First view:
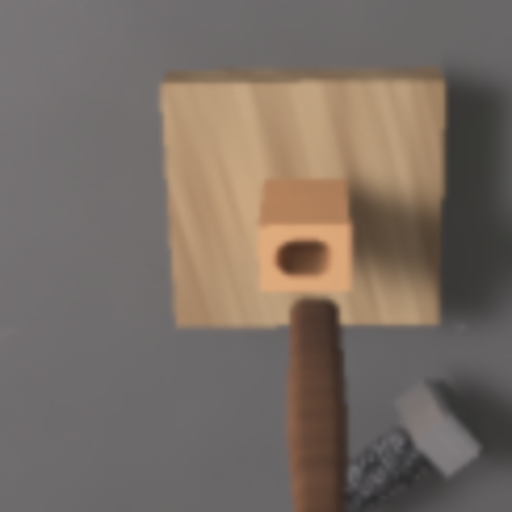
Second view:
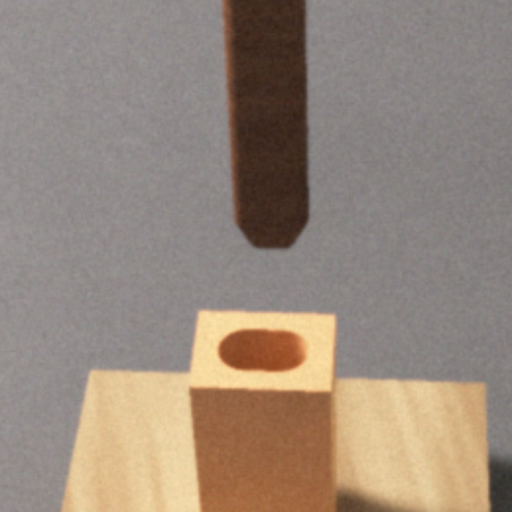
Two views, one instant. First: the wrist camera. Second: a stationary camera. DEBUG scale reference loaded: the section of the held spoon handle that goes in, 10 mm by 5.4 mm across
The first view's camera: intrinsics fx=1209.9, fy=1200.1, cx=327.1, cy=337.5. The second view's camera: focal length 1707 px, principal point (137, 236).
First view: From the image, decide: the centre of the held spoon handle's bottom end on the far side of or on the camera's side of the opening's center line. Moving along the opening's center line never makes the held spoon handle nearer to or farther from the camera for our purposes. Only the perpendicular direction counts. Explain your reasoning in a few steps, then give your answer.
The first view: leading end at (314, 304), opening at (304, 258)
The second view: leading end at (272, 241), opening at (263, 350)
Let g be the gap along the axis, d the offset away from the first view's camera, and s the offset to the right in the first view
s ≈ 2.2 mm
In the first view it looks 9.2 mm out along the axis: 0.33 g + 0.94 d - 0.01 s = 9.2
In the second view it looks 14.5 mm out along the axis: 0.71 g - 0.7 d - 0.09 s = 14.5
Solving: g = 22.6 mm, d = 1.9 mm
=> far side

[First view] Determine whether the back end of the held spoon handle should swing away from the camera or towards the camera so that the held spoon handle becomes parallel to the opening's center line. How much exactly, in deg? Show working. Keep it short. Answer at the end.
If it were straight, the held spoon handle would be seen about 21° from end-on
It's seen about 21° from end-on
Its back end leans 21 - 21 = 0°
=> 0°

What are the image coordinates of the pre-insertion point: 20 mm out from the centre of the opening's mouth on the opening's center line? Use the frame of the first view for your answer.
(304, 290)

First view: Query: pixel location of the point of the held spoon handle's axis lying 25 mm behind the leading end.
(316, 353)

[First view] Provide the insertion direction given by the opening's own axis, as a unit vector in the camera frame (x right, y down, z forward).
[-0.01, -0.39, 0.92]

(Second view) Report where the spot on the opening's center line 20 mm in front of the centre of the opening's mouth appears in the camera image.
(257, 245)

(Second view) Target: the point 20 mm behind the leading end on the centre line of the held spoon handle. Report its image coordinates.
(267, 122)

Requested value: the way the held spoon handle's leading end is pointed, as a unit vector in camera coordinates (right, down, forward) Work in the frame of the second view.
[0.08, 0.75, 0.65]

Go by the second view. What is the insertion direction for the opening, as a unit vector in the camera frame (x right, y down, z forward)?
[0.08, 0.75, 0.65]

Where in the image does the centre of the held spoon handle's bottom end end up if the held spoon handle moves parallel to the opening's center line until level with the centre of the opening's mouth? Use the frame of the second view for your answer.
(277, 360)

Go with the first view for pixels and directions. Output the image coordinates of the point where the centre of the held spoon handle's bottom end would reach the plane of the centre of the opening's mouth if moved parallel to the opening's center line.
(314, 266)
